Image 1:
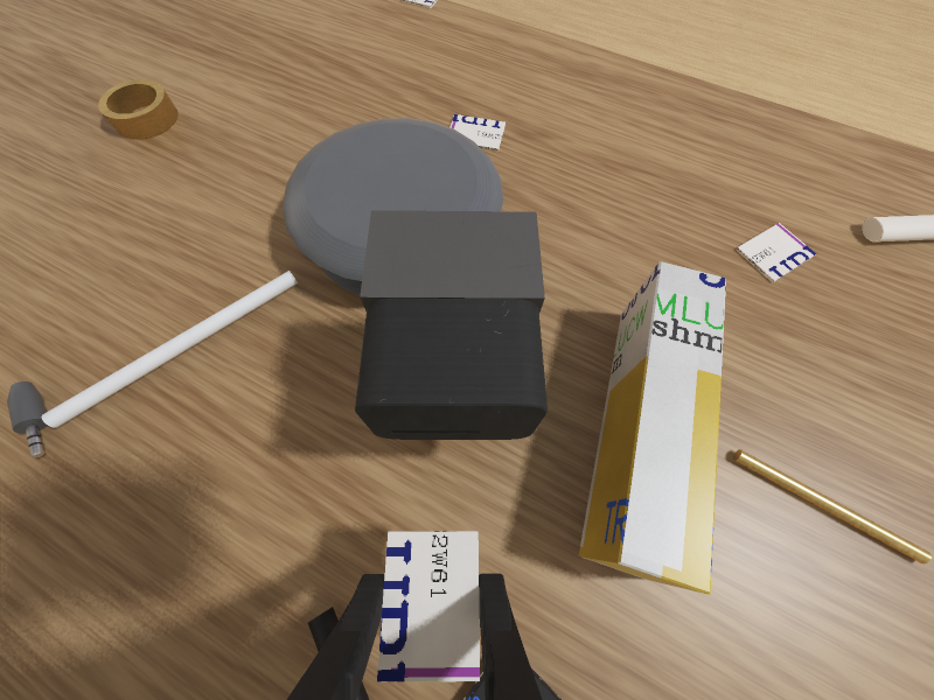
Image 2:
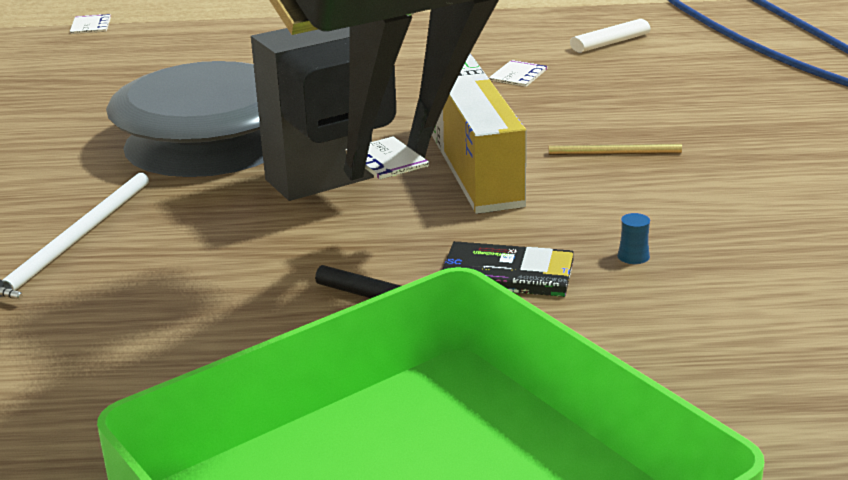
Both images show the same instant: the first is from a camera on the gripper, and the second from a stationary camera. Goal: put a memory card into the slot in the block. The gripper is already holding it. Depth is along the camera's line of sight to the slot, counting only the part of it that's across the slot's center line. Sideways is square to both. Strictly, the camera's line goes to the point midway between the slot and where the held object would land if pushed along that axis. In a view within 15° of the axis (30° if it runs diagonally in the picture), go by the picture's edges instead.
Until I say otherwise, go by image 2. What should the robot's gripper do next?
Shift the memory card 3 mm up in the image and 3 mm toward the camera. Then push it straight in.
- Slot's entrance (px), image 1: (435, 432)
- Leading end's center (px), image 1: (433, 531)
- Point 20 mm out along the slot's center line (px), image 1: (433, 507)
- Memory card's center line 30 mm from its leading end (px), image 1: (429, 670)
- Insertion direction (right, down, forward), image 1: [0.00, -0.91, 0.42]
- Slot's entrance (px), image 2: (342, 117)
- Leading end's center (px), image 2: (369, 144)
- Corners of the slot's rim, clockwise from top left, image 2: (318, 120), (366, 108), (366, 114), (318, 126)
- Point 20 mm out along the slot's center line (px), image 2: (362, 132)
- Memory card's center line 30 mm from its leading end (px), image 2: (402, 169)
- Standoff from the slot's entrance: 26 mm
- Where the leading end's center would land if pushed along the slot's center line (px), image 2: (343, 125)
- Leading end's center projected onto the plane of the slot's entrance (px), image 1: (436, 435)
